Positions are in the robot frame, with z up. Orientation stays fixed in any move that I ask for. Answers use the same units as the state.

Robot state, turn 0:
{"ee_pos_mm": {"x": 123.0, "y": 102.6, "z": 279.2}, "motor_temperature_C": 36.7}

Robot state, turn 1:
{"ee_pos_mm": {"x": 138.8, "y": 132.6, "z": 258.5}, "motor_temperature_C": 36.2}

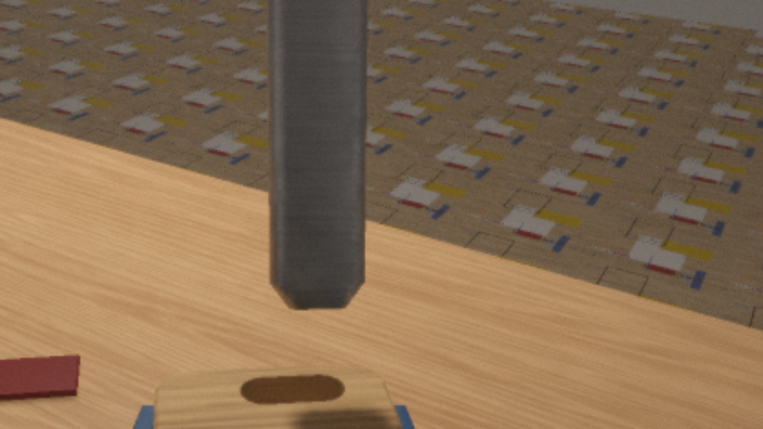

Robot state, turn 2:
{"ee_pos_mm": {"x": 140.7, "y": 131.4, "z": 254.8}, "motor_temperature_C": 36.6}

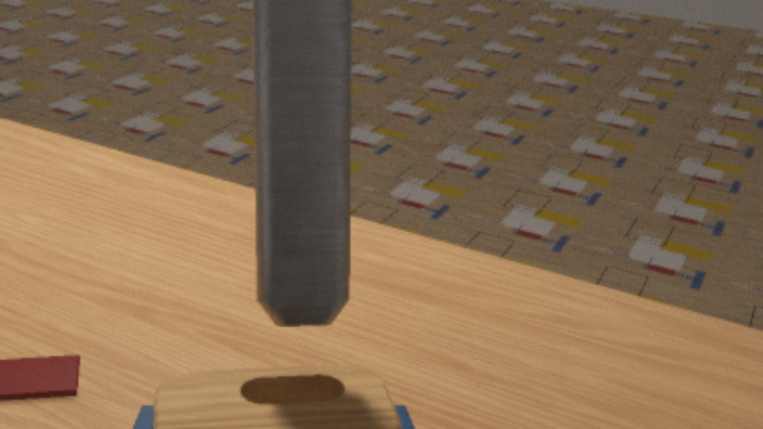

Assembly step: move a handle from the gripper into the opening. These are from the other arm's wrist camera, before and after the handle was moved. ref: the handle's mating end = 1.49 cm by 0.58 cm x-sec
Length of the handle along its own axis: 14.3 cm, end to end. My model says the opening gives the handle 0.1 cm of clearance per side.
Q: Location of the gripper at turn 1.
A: {"x": 138.8, "y": 132.6, "z": 258.5}

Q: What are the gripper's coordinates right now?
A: {"x": 140.7, "y": 131.4, "z": 254.8}

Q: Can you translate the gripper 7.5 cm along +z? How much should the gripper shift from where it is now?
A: {"x": 0.0, "y": 0.0, "z": 75.0}
